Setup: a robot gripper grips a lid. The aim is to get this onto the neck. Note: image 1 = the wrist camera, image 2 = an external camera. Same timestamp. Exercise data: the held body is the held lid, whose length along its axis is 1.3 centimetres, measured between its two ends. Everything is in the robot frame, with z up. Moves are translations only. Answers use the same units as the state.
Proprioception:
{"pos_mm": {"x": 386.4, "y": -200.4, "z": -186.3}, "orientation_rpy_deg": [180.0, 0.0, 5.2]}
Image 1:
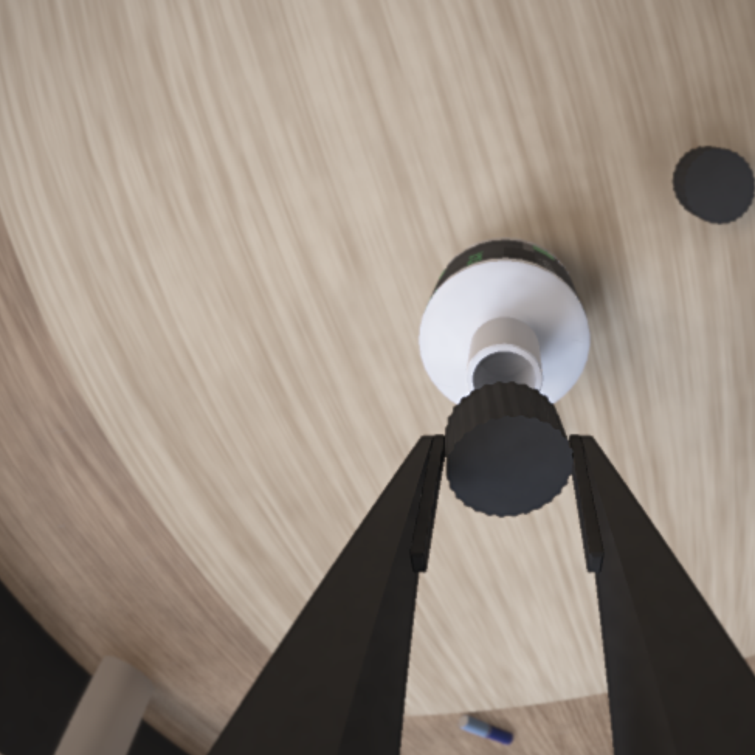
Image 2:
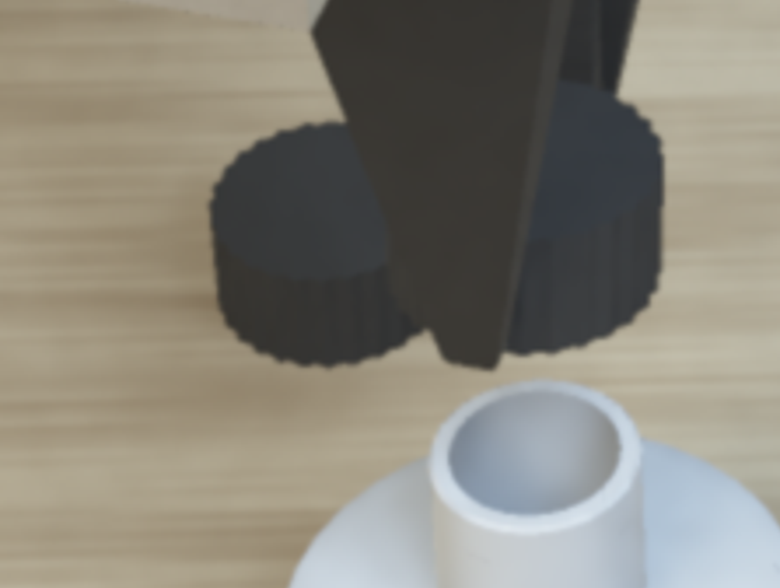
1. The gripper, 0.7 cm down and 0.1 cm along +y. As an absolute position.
{"x": 386.4, "y": -199.4, "z": -193.3}
